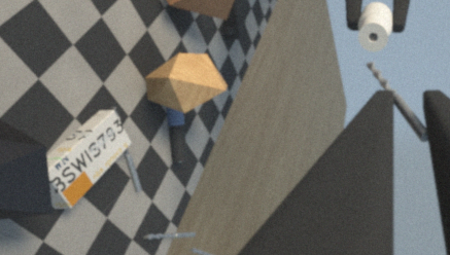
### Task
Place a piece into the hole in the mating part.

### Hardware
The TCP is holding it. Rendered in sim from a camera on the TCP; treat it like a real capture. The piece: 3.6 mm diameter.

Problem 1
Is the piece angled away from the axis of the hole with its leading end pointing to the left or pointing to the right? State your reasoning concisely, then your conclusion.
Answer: Leading end at [370, 63]
50 mm back along its center line: [415, 123]
If it were straight, that would be at [360, 124]
The difference has a component of 54.2 px to the right
At about 3.25 px/mm, that's 54.2 / 3.25 = 16.7 mm
Its rear end leans asin(16.7 / 50) = 20° that way, so its leading end points to the left
So: left

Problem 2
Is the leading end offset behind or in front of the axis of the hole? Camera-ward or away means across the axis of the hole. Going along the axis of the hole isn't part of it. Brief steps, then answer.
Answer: Leading end at [370, 63], hole at [373, 37]
Gap along the axis ≈ 14.3 mm
Pushed straight in, it lands at [372, 52]
Its miss has a component of 14.7 px away from the viewer
Scale that way ≈ 2.14 px/mm
Offset = 14.7 / 2.14 = 6.9 mm
So: behind
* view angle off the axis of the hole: 18°
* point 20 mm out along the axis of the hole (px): [370, 52]
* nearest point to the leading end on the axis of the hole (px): [371, 48]
